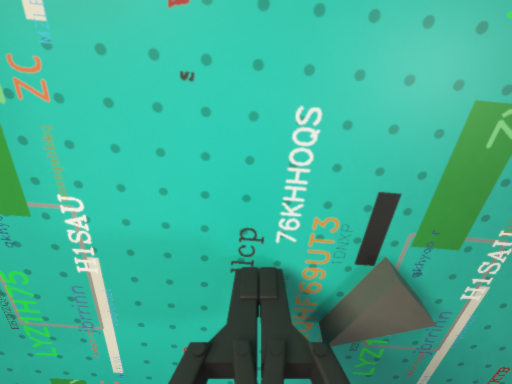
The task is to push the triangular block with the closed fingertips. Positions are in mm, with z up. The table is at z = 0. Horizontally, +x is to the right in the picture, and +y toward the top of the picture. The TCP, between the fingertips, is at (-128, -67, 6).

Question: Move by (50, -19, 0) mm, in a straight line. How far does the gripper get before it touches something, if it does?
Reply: About 36 mm

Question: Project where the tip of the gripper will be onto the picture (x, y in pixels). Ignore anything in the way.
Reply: (361, 306)

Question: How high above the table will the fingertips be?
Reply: 6 mm

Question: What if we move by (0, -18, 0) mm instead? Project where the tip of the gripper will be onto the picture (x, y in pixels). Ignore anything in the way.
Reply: (258, 304)
